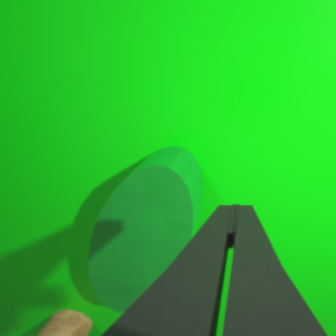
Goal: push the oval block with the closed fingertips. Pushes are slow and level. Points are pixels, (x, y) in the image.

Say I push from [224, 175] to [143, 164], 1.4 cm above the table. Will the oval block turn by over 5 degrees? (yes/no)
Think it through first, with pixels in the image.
In the image, it goes mostly left.
The center of mass is at [147, 235]. Projected to the push's height, it's at [150, 231].
The push's line passes above the center of mass.
Pushing left, above the center of mass, turns it counterclockwise.
Answer: yes
